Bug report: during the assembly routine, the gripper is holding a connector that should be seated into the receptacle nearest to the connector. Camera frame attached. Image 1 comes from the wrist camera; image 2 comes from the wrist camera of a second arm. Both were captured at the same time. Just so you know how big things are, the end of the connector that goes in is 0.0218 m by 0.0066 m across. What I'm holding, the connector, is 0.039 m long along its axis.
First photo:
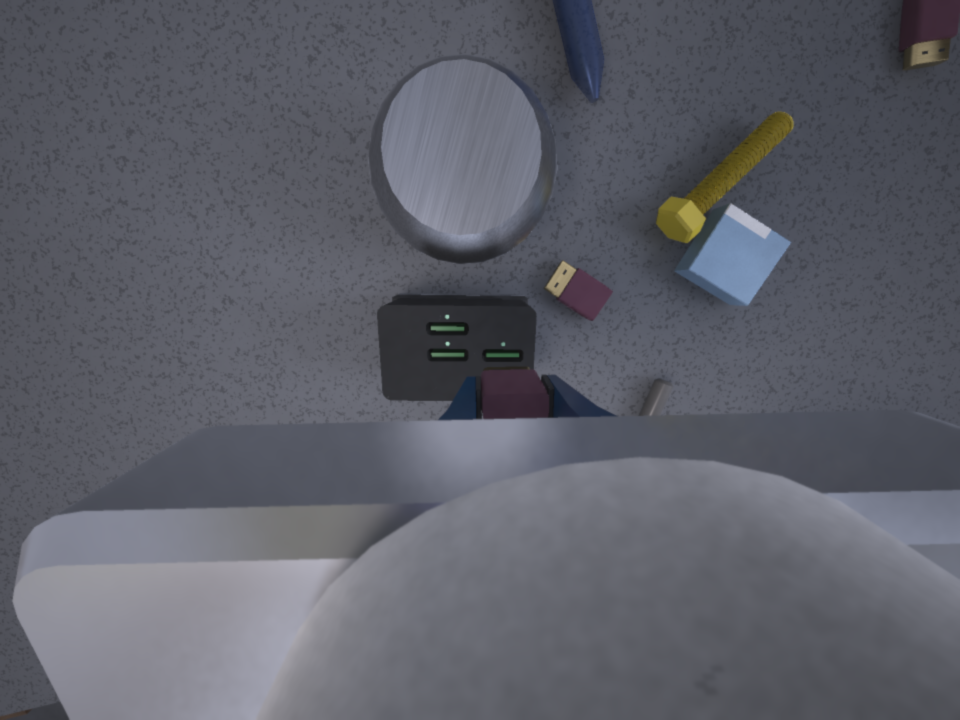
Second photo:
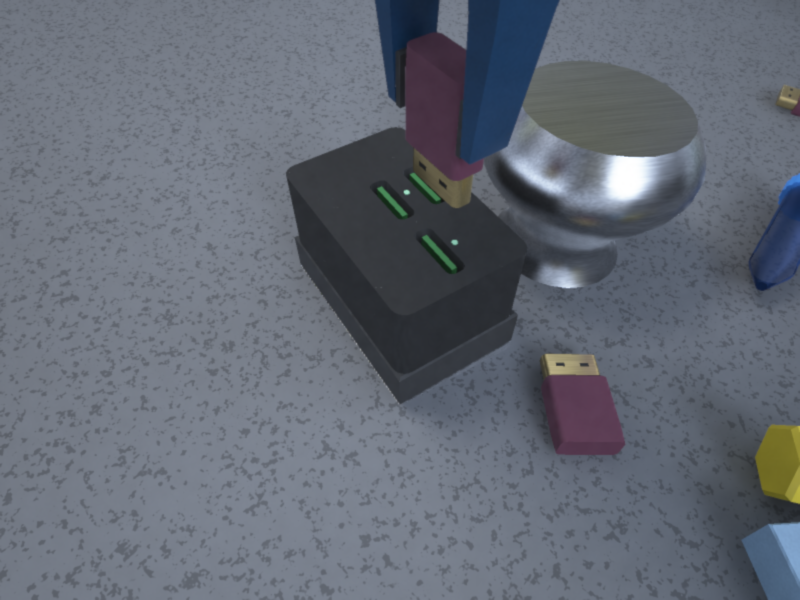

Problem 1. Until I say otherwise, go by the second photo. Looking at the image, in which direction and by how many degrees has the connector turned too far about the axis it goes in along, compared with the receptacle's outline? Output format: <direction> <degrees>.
counterclockwise 2
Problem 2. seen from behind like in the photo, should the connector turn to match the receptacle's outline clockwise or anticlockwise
clockwise
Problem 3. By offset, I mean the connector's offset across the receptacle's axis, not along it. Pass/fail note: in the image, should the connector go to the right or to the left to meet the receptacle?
To the right
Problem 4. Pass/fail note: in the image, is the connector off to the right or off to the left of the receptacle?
Off to the left
